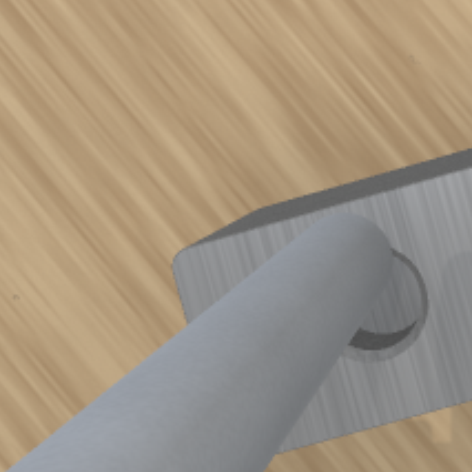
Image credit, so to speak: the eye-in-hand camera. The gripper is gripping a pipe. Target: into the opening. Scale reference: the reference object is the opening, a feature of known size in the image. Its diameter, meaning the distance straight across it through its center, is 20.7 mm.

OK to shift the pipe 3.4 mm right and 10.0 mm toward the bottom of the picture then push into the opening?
No. Swing the pipe's rear end 2° left, pivoting on its leading end. Then make that move, and slide it straight in.
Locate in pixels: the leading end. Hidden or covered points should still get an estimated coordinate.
(344, 261)
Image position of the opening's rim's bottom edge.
(369, 353)
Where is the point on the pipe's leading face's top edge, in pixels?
(344, 212)
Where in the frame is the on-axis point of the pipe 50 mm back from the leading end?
(263, 350)
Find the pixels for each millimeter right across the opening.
4.8
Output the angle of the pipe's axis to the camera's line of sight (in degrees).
19°
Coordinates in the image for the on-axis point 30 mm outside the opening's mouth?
(327, 354)
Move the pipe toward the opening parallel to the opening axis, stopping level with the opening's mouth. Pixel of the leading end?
(352, 253)
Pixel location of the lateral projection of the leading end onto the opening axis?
(361, 312)
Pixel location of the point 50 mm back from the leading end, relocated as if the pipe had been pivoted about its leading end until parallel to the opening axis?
(251, 349)
